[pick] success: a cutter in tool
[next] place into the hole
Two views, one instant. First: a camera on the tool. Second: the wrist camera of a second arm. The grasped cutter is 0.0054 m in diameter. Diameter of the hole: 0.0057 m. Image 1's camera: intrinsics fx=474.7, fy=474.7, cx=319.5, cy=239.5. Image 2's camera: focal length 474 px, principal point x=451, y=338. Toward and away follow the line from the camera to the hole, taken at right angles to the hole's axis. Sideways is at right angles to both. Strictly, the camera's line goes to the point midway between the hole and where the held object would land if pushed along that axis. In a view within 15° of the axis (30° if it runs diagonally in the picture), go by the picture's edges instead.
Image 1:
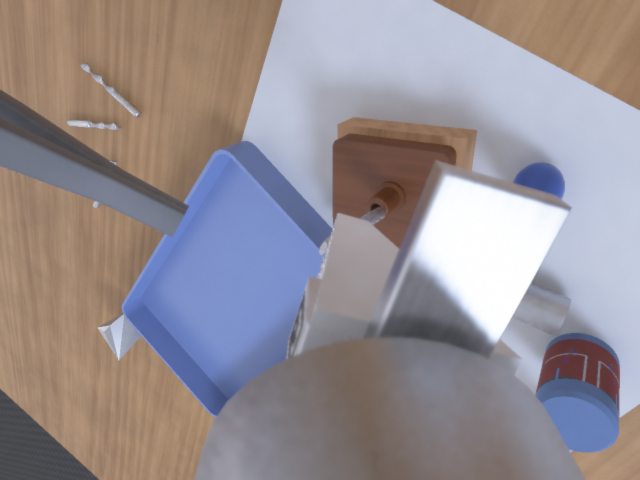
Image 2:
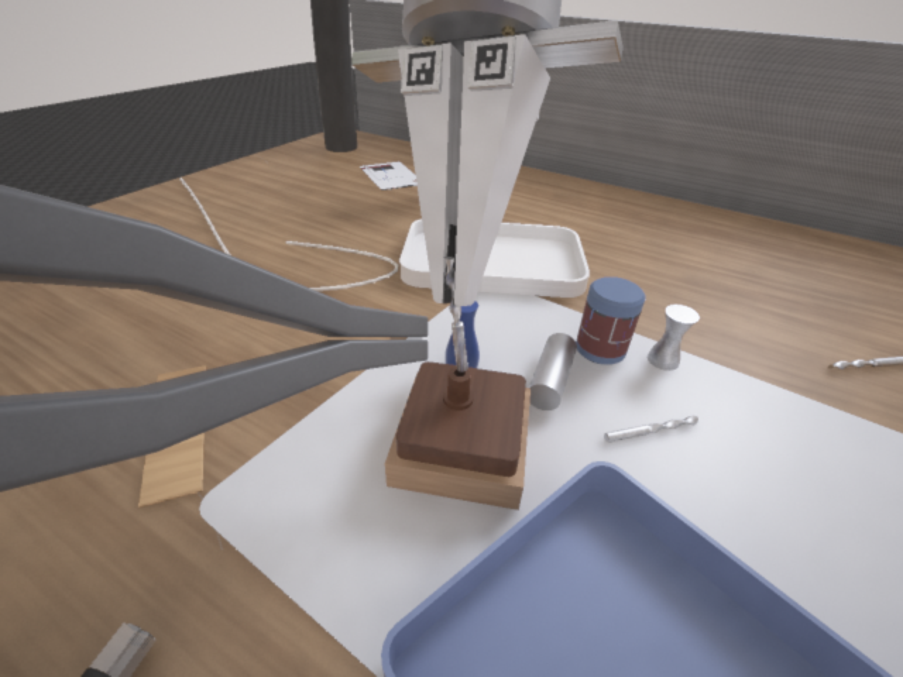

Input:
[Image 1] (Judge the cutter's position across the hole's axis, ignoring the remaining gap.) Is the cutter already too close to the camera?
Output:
Yes
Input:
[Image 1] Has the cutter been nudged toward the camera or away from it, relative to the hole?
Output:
Toward it
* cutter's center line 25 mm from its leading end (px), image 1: x=359, y=225
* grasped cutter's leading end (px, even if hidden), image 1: x=380, y=212
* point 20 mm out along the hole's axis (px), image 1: x=356, y=225
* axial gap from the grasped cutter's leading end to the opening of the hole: 0.5 mm
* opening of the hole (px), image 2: x=459, y=372
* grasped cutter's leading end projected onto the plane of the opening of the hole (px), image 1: x=380, y=212
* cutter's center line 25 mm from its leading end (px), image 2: x=457, y=325
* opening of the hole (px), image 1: x=376, y=209
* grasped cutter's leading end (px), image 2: x=462, y=369
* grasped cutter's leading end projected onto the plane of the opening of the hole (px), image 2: x=462, y=369
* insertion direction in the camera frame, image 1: [0.50, -0.40, 0.77]
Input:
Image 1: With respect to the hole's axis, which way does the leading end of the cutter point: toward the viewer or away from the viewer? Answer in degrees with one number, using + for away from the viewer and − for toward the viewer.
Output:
9
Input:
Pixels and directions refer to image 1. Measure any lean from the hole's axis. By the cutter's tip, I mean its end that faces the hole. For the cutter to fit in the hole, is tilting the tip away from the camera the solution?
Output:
No
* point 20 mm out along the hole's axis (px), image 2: x=461, y=340
